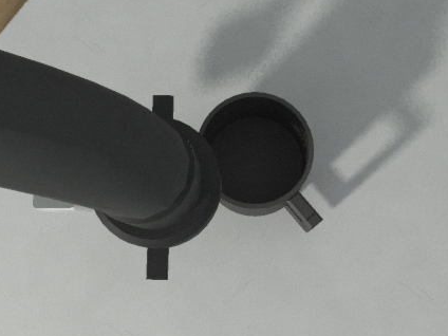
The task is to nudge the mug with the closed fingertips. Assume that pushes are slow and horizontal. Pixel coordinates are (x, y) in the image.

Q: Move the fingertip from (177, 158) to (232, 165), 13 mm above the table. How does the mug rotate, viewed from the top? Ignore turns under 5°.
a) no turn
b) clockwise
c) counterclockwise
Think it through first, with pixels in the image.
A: In the image, it goes mostly right.
The center of mass is at (259, 164).
The push's line passes through the center of mass.
Pushing right, through the center of mass, slides it with almost no turn.
Answer: a
